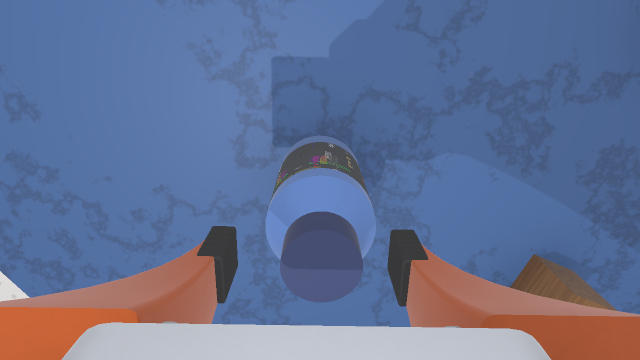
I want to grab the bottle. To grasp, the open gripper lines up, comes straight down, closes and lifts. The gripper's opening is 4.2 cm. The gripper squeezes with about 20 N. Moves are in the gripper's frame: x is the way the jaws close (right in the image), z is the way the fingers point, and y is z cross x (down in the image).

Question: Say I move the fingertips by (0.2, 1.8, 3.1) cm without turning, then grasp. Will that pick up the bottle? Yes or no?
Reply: Yes

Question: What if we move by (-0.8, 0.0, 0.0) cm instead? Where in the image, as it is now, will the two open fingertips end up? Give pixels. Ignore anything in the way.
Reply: (209, 246) and (361, 249)

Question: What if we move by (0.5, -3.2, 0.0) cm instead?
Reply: (252, 135) and (419, 139)

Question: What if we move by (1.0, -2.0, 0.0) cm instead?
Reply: (273, 180) and (433, 183)

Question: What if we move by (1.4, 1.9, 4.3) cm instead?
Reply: (295, 237) and (400, 239)

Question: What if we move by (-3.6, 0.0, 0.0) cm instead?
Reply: (106, 245) and (259, 248)

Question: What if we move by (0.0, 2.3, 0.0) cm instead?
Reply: (240, 314) and (382, 316)

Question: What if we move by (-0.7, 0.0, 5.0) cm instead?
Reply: (244, 184) and (350, 186)

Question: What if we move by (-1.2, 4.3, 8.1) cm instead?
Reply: (248, 243) and (330, 245)
